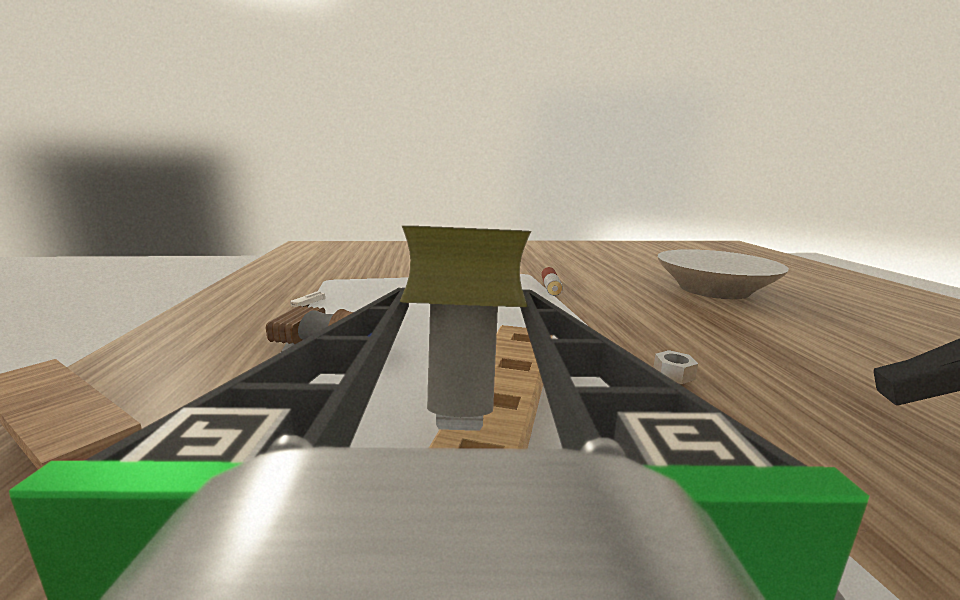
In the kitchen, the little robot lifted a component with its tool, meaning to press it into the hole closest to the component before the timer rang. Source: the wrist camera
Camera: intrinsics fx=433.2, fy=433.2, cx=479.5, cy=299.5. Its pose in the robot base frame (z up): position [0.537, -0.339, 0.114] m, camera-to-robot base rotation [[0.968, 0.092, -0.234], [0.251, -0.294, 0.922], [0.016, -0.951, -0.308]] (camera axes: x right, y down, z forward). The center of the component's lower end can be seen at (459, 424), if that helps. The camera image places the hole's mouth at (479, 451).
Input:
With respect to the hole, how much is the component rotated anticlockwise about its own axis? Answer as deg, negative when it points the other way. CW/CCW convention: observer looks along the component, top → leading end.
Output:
15

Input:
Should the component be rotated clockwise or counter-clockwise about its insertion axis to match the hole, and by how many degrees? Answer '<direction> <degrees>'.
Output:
clockwise 15

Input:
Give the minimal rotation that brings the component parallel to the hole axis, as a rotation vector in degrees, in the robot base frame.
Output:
[12, 1, 0]

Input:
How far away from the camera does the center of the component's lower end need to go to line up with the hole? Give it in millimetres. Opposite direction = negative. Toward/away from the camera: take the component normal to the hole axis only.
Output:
1

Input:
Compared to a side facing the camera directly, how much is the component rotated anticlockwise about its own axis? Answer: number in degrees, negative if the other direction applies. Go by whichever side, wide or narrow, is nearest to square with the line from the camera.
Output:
-1

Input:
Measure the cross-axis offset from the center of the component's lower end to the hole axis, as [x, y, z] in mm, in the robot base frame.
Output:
[6.8, 2.6, 0.0]

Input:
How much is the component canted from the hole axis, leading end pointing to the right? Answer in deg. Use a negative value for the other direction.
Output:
-2

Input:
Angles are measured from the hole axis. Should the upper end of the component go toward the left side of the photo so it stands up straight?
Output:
Yes

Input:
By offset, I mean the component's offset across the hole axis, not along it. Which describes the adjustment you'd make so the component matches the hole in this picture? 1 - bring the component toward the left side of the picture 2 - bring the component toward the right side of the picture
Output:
2

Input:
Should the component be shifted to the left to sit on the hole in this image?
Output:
No

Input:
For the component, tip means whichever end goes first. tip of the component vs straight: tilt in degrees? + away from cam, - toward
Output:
-12°

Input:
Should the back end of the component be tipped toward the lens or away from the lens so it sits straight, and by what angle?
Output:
Toward the lens, 12°
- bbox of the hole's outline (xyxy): [453, 438, 504, 465]
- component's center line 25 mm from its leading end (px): (462, 354)
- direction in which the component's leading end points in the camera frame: [-0.04, 0.99, 0.11]
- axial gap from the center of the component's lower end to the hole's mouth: 12 mm
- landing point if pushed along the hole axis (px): (459, 452)
